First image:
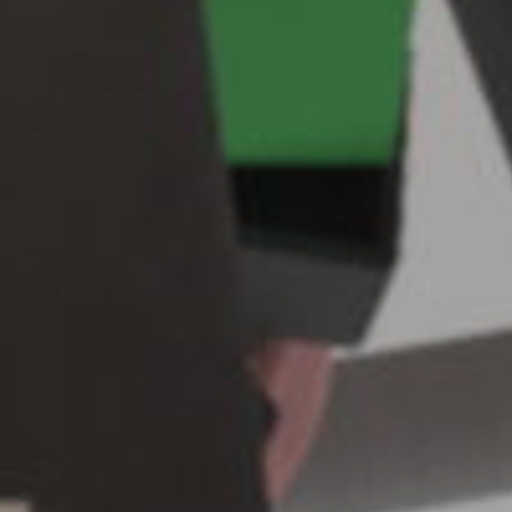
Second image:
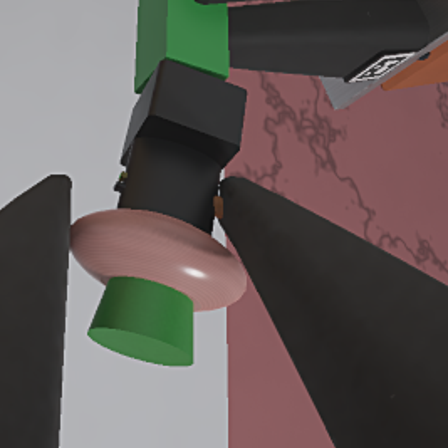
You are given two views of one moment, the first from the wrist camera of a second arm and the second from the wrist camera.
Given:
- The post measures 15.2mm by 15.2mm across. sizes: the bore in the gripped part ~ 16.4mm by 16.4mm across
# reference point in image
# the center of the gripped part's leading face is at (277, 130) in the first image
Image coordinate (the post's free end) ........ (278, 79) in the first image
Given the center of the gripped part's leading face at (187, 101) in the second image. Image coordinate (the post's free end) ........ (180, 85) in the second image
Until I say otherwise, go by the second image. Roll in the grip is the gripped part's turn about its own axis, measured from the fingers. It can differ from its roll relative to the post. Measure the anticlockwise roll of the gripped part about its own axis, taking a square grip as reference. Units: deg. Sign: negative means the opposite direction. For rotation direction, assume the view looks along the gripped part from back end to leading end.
-15
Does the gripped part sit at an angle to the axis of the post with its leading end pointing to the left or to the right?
Right
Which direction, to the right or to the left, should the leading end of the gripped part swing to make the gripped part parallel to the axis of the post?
Left
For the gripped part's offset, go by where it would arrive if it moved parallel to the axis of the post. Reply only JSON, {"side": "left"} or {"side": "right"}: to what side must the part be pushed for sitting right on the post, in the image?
{"side": "left"}
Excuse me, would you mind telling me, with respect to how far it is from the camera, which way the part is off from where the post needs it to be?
Too far from the camera
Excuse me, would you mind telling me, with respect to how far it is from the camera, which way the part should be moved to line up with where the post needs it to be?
Nearer the camera
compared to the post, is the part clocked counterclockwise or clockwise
counterclockwise
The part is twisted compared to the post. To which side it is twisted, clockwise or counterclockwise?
Counterclockwise
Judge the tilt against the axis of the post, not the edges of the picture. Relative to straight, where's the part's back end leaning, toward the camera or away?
It's leaning toward the camera.
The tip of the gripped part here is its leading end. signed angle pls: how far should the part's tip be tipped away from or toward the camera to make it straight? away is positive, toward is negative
-8°
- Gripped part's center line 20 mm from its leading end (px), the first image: (245, 242)
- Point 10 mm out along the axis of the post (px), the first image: (270, 163)
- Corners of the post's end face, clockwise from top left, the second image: (166, 56), (229, 76), (192, 110), (133, 92)
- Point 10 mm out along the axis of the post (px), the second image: (179, 124)
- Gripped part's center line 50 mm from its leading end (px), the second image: (147, 310)
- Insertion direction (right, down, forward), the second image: [0.08, -0.91, 0.42]
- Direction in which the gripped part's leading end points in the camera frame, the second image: [0.23, -0.82, 0.52]
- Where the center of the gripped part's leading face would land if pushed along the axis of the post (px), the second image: (187, 87)
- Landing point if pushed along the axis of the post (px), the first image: (280, 99)
